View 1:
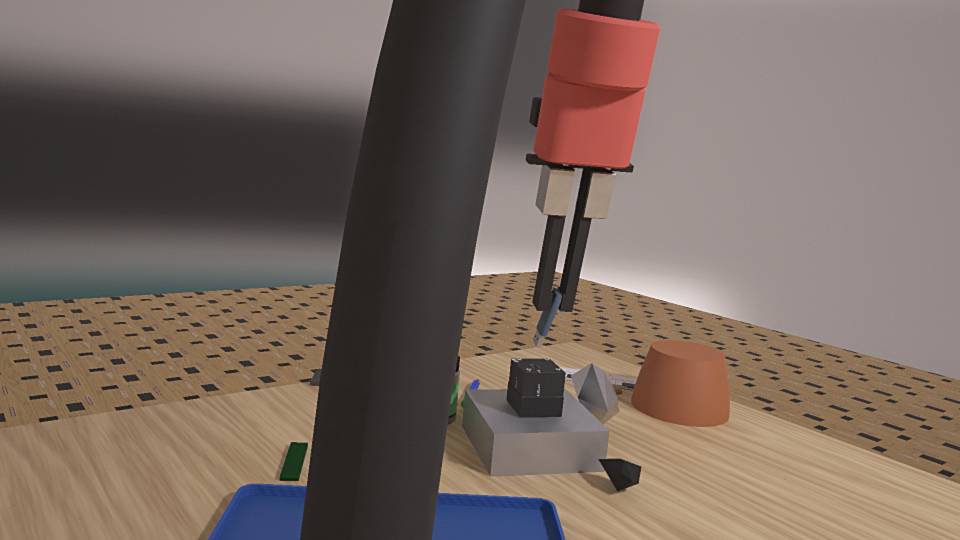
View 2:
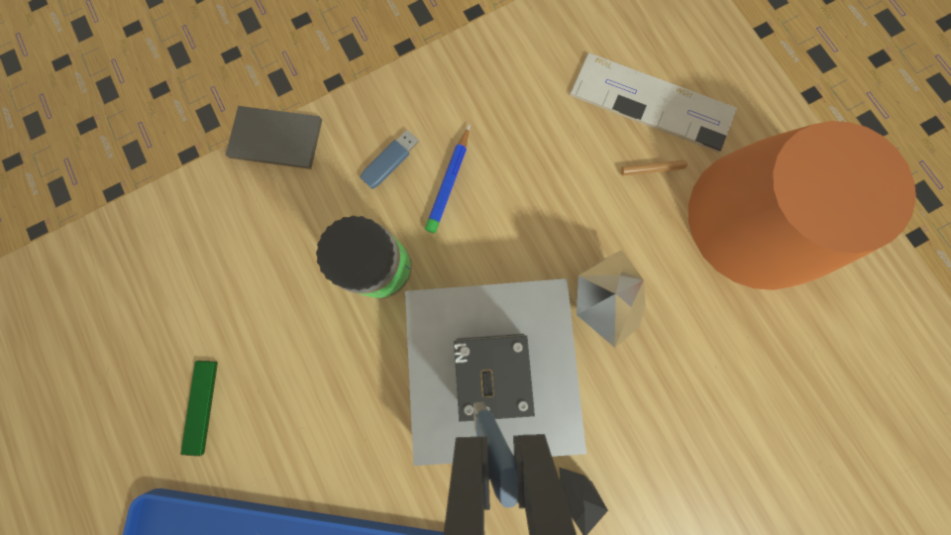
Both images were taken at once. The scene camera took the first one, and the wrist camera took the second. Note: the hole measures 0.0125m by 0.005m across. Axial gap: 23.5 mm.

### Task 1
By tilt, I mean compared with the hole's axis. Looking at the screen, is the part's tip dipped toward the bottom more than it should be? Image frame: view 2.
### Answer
No

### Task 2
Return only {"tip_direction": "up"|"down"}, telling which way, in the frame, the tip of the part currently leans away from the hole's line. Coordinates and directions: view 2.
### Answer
{"tip_direction": "up"}

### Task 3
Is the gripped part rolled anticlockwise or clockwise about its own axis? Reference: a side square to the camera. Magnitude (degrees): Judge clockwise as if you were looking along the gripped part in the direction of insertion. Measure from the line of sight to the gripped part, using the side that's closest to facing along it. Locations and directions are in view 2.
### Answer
Clockwise, 20.6°

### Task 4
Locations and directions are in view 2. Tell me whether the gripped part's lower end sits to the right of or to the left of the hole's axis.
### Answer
Left

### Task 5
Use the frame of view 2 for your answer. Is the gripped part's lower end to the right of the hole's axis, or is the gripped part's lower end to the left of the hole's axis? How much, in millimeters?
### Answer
Left, 3.8 mm

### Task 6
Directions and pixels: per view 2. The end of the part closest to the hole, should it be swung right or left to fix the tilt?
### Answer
It should be swung right.

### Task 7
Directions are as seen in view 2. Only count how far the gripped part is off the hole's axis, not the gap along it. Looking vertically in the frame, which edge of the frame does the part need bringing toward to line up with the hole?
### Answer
The top edge

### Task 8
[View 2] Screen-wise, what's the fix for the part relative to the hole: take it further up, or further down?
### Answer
Take it further up on the screen.
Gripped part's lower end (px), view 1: [536, 343]
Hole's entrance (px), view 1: [535, 366]
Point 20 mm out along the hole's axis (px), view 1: [537, 344]
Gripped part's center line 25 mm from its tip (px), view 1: [546, 318]
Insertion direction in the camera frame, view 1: [-0.08, 0.98, 0.18]
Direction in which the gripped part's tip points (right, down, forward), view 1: [-0.32, 0.88, 0.35]
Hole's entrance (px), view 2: [487, 383]
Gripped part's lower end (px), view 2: [478, 415]
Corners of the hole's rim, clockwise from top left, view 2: [481, 371], [491, 370], [493, 396], [483, 396]
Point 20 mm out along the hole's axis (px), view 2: [487, 389]
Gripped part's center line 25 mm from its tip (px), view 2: [491, 444]
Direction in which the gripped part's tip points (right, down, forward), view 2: [-0.18, -0.07, 0.98]
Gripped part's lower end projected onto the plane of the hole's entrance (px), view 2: [479, 404]
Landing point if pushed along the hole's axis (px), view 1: [533, 369]
